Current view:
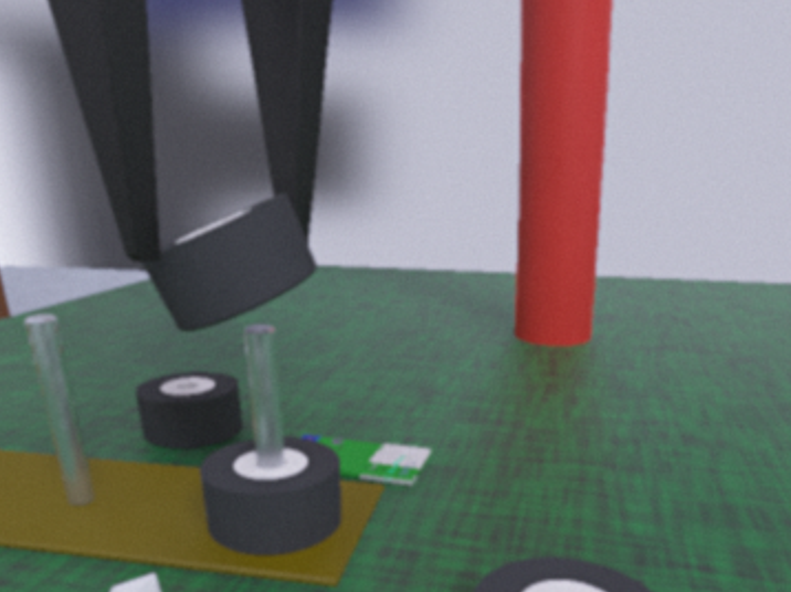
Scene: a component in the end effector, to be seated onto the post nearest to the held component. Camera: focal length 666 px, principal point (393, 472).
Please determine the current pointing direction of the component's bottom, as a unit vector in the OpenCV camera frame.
[0.37, 0.82, 0.44]
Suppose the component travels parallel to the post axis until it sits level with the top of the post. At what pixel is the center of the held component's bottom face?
(251, 325)
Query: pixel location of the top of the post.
(259, 327)
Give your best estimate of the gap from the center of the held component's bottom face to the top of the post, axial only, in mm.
8 mm
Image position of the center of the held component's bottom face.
(249, 298)
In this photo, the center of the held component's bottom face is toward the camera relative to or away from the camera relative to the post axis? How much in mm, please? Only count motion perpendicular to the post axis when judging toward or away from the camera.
Unclear from this view: somewhere between 5 mm toward and 7 mm away. I'd look again from closer, or from another side.
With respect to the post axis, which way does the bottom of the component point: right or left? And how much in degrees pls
right, 21.6°
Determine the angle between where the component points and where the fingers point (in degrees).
22.0°
